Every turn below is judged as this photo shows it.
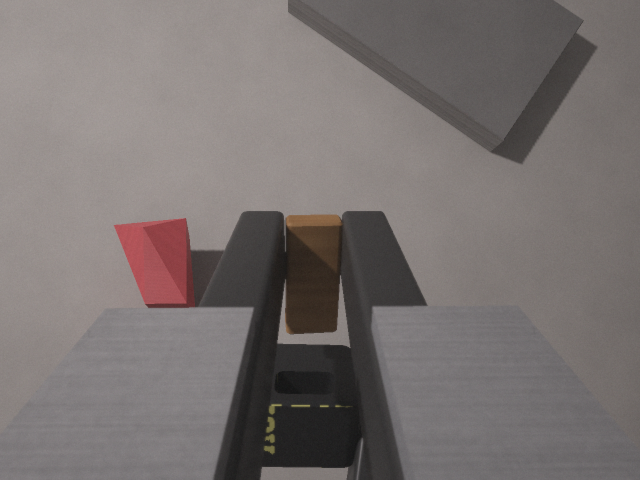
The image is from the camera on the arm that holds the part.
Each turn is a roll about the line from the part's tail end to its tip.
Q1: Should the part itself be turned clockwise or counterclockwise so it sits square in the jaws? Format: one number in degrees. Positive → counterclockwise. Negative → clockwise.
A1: -7
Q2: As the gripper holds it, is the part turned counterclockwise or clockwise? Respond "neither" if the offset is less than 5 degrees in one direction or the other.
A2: counterclockwise
